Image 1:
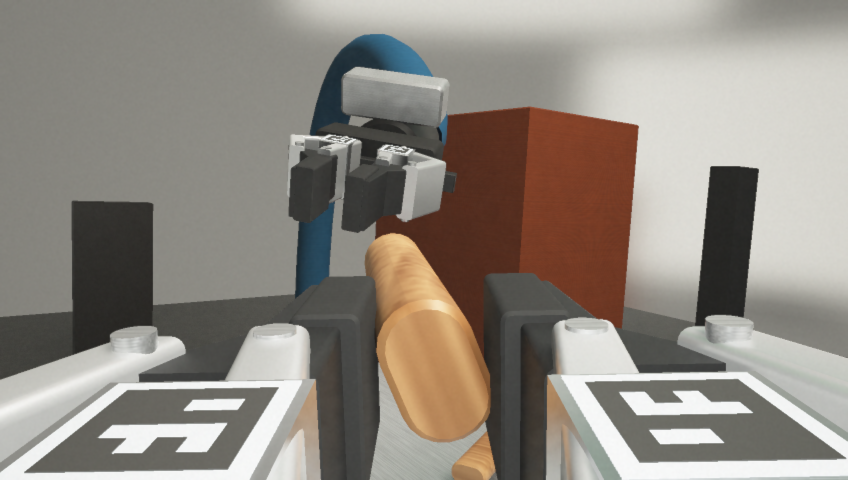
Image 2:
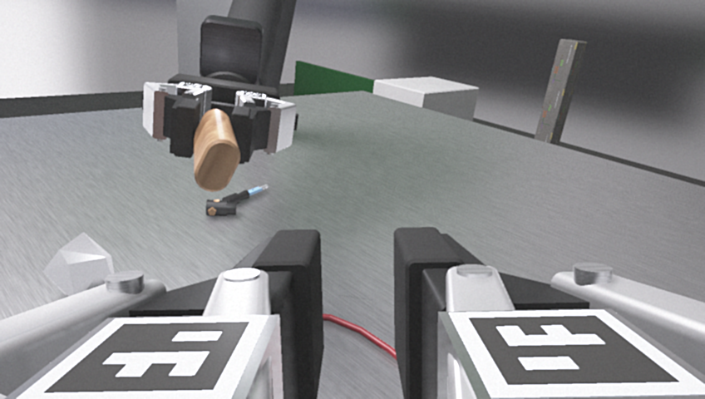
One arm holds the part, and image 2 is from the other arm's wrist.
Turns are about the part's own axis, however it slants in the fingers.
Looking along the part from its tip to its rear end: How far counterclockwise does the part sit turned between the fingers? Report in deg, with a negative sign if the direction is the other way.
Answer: -20
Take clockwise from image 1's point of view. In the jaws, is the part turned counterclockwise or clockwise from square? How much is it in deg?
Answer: 20° counterclockwise
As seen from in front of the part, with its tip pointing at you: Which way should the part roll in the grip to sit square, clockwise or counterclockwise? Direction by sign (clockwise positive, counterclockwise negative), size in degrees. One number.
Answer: -20
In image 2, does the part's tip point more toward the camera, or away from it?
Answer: Toward
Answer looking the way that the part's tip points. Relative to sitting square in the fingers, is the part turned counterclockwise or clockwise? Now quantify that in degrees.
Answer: 20° counterclockwise
